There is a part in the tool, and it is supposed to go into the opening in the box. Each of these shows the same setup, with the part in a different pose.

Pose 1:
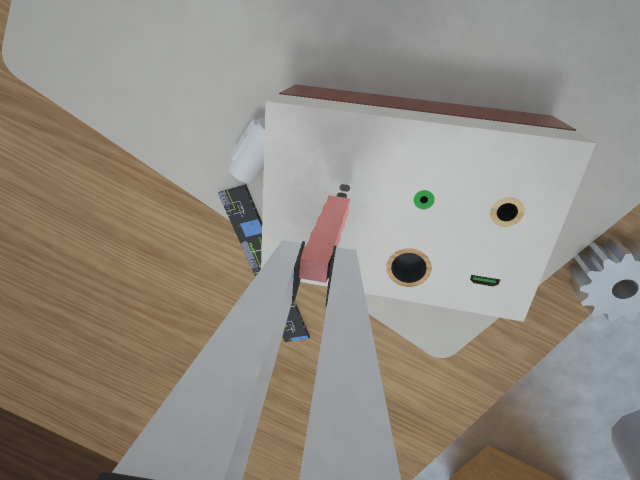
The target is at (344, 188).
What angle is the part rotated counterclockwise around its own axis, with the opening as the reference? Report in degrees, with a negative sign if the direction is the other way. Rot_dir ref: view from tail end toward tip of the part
0
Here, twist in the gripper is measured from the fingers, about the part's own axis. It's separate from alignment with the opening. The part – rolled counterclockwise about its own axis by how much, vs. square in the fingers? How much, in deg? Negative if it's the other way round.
0
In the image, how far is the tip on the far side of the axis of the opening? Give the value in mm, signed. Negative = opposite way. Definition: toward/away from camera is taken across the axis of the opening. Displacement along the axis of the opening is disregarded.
+0.2
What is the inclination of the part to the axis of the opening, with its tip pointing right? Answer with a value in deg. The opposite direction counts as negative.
0
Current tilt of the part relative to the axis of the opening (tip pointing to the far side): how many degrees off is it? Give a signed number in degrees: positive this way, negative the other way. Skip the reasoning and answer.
0
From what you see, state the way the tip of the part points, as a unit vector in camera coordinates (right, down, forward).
[0.18, -0.45, 0.88]

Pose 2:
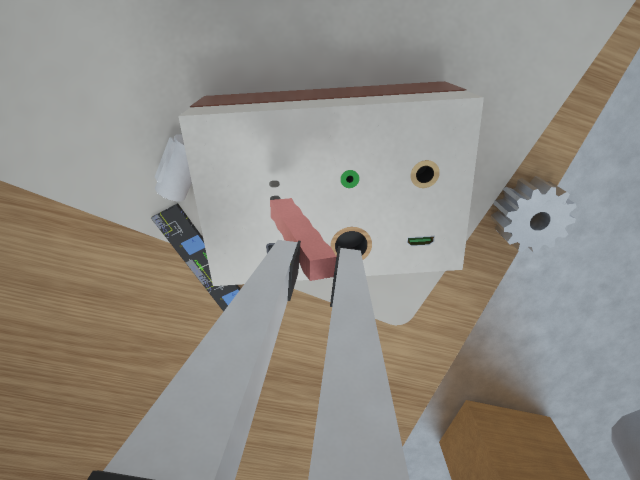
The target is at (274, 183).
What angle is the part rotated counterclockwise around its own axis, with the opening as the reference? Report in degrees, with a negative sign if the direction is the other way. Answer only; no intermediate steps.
-4
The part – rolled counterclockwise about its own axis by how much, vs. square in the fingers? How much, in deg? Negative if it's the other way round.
+5
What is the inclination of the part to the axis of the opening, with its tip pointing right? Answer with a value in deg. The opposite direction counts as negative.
-16
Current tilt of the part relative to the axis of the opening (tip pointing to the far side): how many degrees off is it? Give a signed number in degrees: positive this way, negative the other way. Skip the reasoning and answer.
+4
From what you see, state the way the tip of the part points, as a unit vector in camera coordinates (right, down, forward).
[-0.32, -0.42, 0.85]

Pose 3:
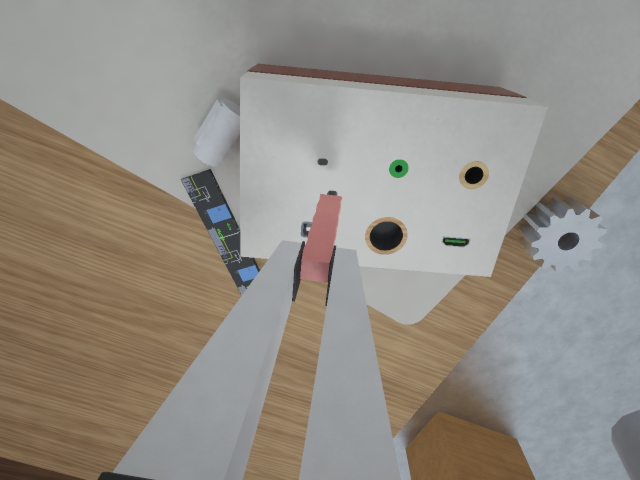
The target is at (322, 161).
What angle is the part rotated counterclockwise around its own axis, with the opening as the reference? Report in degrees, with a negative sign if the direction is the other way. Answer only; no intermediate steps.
0
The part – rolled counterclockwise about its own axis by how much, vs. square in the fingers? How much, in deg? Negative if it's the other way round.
0
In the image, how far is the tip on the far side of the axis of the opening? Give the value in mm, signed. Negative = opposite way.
+9.1
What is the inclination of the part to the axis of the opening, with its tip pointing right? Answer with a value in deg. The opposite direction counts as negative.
+6
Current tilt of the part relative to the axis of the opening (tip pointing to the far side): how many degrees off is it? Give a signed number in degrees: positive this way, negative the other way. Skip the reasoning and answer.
0
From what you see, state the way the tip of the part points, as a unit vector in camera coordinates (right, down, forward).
[0.11, -0.46, 0.88]

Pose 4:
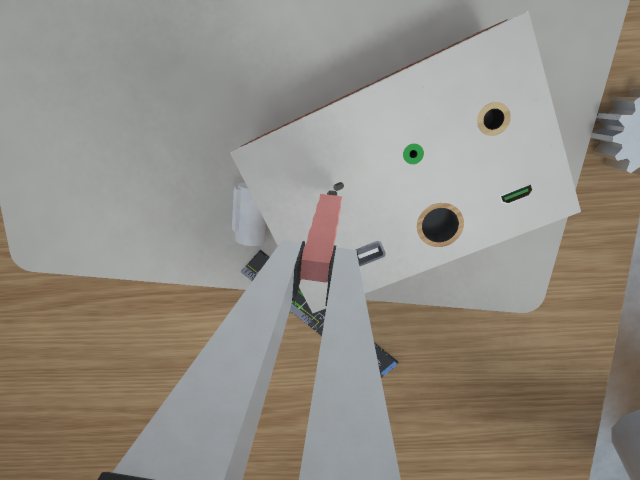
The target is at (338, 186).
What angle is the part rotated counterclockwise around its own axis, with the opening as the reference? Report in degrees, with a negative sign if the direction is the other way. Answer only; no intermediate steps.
-30
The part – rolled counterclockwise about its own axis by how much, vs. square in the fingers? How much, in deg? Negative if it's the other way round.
0
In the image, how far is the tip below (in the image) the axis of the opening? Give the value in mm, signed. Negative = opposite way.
+1.2
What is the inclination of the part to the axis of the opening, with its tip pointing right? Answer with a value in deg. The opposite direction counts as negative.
+4
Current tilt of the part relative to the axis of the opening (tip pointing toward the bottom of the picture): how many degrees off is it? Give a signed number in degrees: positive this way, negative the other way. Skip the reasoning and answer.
-8
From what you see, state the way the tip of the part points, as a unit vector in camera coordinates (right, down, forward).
[0.11, -0.46, 0.88]

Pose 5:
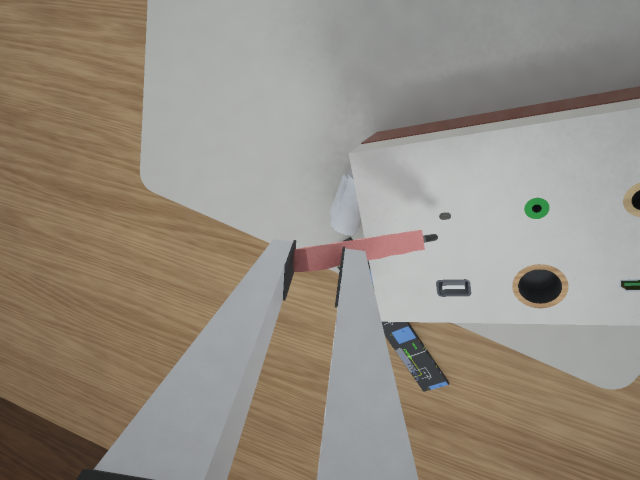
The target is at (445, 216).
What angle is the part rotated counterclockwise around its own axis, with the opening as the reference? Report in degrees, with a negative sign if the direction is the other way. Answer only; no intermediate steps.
+9
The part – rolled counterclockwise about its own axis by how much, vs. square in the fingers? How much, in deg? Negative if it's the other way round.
+24
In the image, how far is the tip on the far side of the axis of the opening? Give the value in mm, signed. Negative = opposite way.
+2.0
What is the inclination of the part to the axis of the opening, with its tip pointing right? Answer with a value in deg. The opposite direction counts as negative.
+34
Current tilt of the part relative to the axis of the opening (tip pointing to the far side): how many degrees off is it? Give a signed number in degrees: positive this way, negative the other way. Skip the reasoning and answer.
+5
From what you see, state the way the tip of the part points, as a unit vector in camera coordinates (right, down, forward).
[0.80, -0.11, 0.59]

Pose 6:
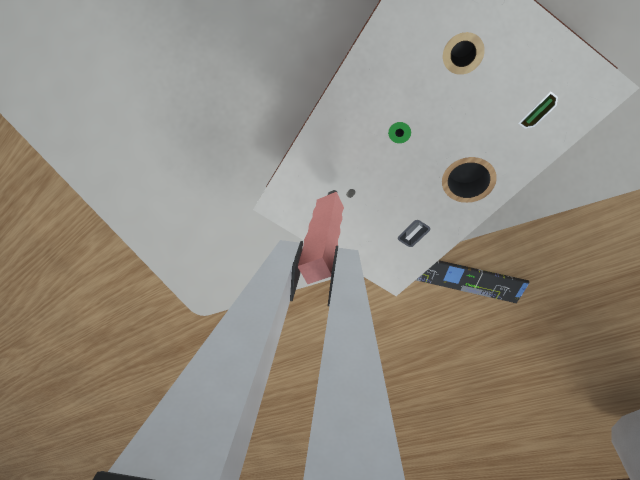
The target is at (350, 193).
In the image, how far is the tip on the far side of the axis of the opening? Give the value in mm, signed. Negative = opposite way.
-2.5
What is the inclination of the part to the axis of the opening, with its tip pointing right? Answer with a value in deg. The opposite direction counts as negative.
-3
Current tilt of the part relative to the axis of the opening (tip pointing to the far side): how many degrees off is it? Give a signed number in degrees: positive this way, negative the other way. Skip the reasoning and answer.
+11
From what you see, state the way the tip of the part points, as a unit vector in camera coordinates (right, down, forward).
[0.11, -0.46, 0.88]

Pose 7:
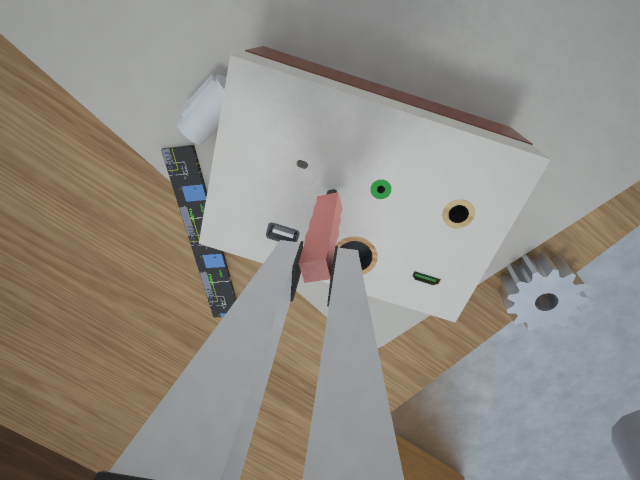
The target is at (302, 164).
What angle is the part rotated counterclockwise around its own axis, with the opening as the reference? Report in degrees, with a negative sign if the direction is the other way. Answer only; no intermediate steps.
+30
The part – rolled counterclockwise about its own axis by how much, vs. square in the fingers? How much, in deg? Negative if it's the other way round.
+19
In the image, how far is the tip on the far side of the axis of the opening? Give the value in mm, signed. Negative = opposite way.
+6.9
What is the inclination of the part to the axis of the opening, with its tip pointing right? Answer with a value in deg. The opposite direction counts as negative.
0
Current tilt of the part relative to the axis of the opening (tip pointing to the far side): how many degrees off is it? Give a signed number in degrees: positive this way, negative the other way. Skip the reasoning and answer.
0
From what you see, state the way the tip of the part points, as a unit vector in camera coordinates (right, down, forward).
[0.11, -0.47, 0.88]

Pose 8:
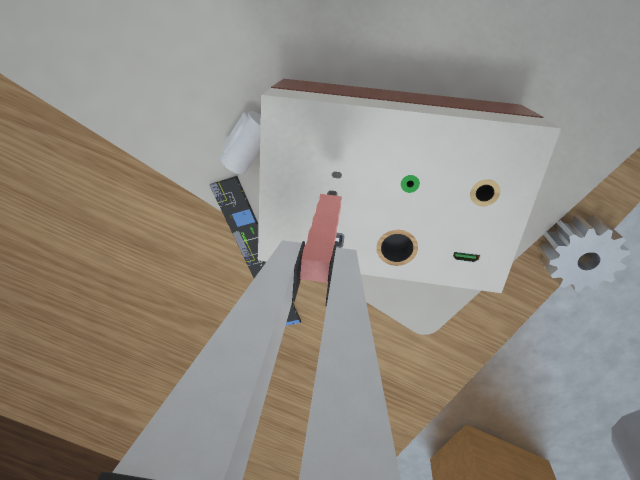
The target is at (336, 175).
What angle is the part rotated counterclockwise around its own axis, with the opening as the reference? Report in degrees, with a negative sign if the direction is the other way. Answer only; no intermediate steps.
0
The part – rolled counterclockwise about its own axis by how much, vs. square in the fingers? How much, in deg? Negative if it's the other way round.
0
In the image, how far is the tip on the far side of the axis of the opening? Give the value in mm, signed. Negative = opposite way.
0.0
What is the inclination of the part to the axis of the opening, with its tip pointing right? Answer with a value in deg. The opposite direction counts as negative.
0
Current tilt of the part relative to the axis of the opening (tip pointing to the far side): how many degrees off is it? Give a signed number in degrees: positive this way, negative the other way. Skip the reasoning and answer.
0
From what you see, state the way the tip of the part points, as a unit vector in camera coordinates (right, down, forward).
[0.11, -0.46, 0.88]
